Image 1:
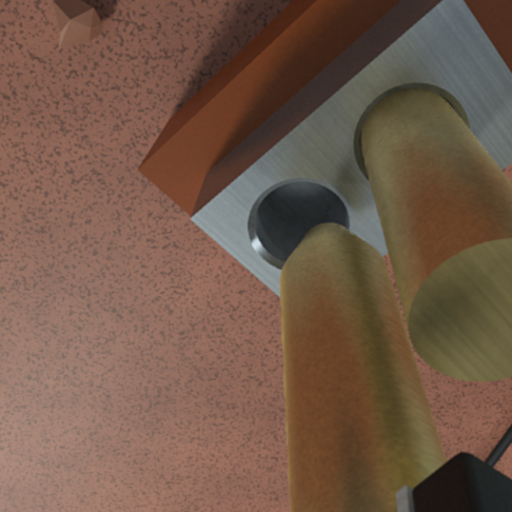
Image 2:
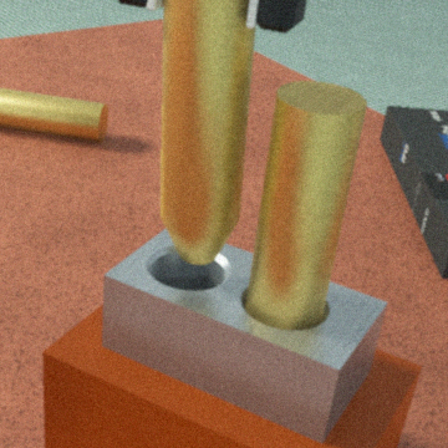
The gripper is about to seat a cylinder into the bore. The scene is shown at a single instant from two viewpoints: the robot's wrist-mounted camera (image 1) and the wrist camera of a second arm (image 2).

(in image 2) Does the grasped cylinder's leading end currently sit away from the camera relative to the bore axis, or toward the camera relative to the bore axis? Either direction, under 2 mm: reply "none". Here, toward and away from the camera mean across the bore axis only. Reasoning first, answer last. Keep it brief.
Image 2: tip at (198, 253), bore at (188, 266)
Image 1: tip at (327, 244), bore at (302, 228)
Let g be the gap along the axis, d the offset away from image 2's camera, and s the offset to the right in image 2
s ≈ 3.0 mm
In image 2 it looks 5.4 mm out along the axis: 0.85 g + 0.53 d = 5.4
In image 1 it looks 7.0 mm across the axis (right is positive): -0.93 d + 0.36 s = 7.0
Solving: g = 10.3 mm, d = -6.4 mm
=> toward
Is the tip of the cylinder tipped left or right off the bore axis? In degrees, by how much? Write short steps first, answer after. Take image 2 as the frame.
Tip at (198, 253)
50 mm back along its center line: (204, 128)
If it were straight, that would be at (211, 124)
The difference has a component of 6.6 px left
At about 3.04 px/mm, that's 6.6 / 3.04 = 2.2 mm
Its tail end leans asin(2.2 / 50) = 3° that way, so its tip points right
=> right, 3°
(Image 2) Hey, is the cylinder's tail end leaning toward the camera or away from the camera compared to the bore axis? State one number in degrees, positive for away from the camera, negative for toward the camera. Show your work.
If it were straight, the cylinder would be seen about 59° from end-on
It's seen about 54° from end-on
Its tail end leans 59 - 54 = 5° toward the camera, so its tip points away from the camera
=> -5
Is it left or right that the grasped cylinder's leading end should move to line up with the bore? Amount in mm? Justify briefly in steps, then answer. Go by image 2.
Tip at (198, 253), bore at (188, 266)
Gap along the axis ≈ 10.4 mm
Pushed straight in, it lands at (195, 276)
Its miss has a component of 8.0 px right
Scale that way ≈ 2.67 px/mm
Offset = 8.0 / 2.67 = 3.0 mm
=> left, 3.0 mm
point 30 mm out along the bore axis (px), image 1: (303, 285)
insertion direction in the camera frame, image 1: [-0.05, -0.52, 0.85]
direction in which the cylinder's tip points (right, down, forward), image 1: [-0.11, -0.58, 0.81]
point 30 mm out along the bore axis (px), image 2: (195, 196)
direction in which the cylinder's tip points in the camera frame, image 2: [-0.03, 0.78, 0.63]
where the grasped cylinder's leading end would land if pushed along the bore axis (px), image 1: (326, 226)
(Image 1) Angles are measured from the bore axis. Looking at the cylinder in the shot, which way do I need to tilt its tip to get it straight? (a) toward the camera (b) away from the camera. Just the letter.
b
